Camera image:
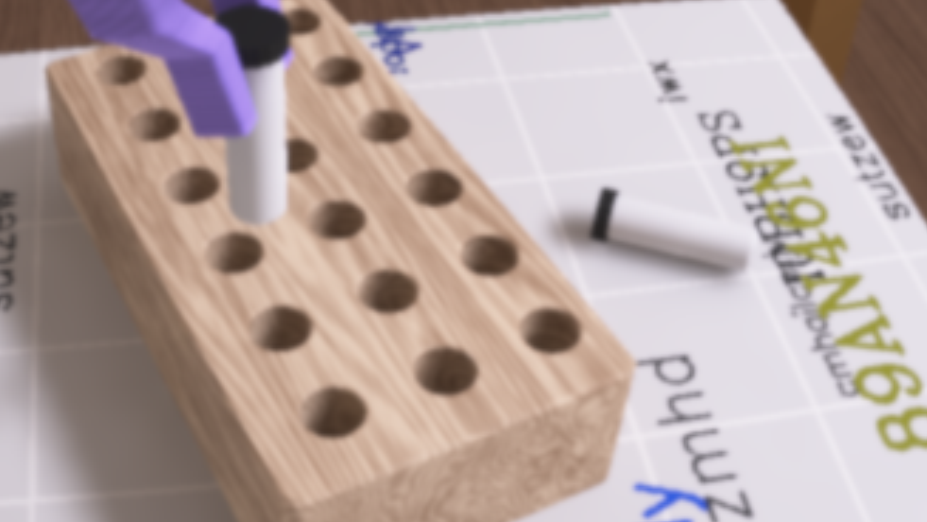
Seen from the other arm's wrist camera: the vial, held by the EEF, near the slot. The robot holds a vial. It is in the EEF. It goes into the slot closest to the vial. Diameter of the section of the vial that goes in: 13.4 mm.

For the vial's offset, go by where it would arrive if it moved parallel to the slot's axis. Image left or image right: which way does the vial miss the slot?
Image left
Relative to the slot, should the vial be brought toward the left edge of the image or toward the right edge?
It should be brought toward the right edge.
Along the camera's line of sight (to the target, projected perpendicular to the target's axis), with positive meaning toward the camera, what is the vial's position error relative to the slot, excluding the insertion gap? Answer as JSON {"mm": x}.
{"mm": -2.0}
